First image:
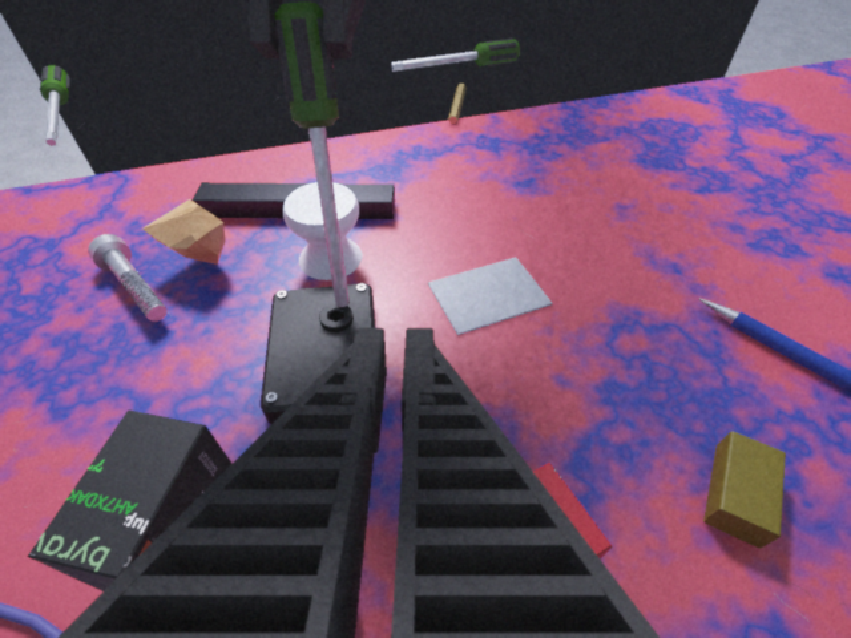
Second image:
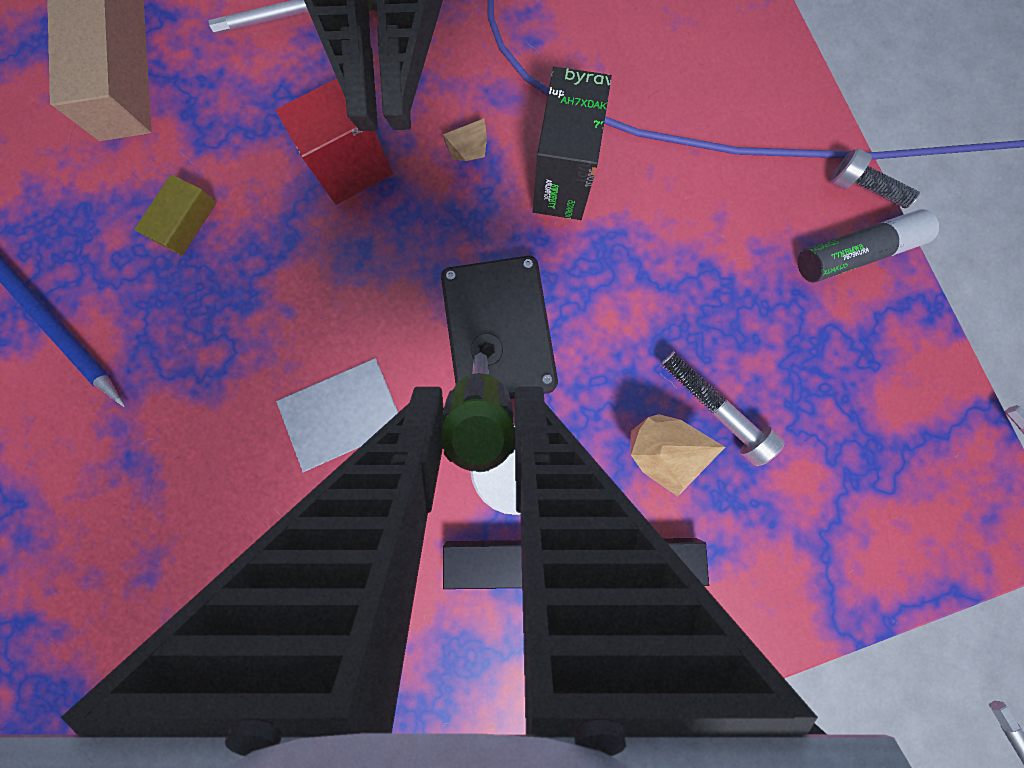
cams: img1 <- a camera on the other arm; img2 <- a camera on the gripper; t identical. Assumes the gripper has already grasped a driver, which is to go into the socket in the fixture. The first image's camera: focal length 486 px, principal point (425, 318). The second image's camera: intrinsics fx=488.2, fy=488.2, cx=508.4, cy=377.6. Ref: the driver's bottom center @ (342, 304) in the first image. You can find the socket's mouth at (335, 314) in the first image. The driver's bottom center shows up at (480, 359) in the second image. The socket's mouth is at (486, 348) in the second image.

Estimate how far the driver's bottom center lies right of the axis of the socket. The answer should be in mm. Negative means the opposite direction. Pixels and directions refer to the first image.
+4

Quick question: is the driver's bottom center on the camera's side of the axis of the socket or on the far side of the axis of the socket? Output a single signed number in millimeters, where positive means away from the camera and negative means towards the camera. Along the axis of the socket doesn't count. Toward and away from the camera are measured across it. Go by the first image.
+4

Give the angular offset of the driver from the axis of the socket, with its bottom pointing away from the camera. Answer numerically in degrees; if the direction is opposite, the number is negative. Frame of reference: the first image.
-21

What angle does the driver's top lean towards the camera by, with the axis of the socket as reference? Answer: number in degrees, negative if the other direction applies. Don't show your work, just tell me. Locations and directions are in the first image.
-21

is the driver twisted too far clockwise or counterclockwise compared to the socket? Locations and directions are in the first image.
clockwise

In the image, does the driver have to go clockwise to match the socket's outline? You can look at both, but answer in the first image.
No.
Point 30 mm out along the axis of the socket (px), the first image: (326, 269)
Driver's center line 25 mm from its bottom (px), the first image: (335, 256)
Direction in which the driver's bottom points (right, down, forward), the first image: [0.05, 0.88, 0.48]
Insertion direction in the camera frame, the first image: [0.00, 0.65, 0.76]
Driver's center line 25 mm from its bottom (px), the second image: (480, 368)
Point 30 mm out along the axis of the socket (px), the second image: (482, 333)
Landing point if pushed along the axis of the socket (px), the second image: (480, 359)
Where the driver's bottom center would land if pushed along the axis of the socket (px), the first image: (343, 306)
